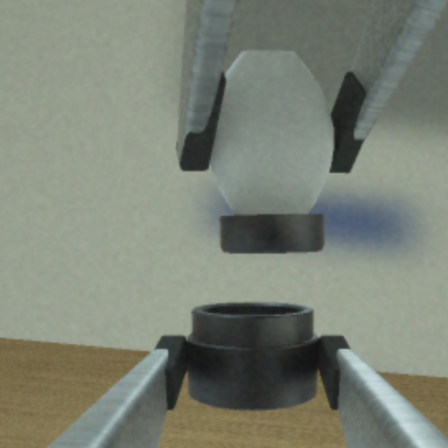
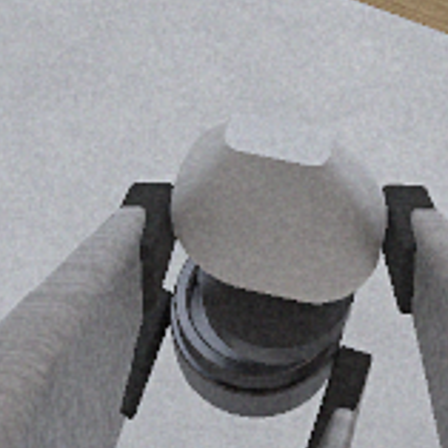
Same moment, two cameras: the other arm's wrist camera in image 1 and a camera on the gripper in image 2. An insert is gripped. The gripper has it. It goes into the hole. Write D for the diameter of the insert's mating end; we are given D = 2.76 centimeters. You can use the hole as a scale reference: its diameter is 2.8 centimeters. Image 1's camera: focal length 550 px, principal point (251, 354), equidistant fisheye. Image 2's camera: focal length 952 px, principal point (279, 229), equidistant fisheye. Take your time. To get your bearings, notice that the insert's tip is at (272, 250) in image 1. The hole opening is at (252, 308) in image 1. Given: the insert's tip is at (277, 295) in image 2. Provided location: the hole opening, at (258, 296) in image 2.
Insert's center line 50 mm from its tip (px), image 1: (268, 67)
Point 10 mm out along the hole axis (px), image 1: (252, 272)
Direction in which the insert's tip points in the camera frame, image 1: [0.02, 0.97, 0.23]
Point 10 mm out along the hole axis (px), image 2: (258, 276)
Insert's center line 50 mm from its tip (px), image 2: (278, 154)
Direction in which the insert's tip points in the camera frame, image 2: [0.00, 0.45, 0.90]
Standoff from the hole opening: 16.0 mm
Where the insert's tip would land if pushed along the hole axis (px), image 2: (274, 327)
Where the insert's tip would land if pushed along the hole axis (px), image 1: (272, 310)
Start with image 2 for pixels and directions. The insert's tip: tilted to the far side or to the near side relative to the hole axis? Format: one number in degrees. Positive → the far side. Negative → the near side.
1
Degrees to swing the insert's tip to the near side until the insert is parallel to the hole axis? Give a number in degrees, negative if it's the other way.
1
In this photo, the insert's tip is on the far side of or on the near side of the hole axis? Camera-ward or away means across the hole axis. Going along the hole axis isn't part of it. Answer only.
Near side
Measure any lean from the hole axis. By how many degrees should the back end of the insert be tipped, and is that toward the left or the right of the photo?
2°, toward the right.
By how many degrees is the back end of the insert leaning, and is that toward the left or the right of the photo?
2°, toward the left.
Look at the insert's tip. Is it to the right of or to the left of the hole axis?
Right
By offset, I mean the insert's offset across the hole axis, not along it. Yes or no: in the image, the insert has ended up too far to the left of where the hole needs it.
No
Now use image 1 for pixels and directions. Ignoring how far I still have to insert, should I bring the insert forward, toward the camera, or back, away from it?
I should bring it back.
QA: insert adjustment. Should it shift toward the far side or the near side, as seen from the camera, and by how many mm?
Far side, 5.1 mm
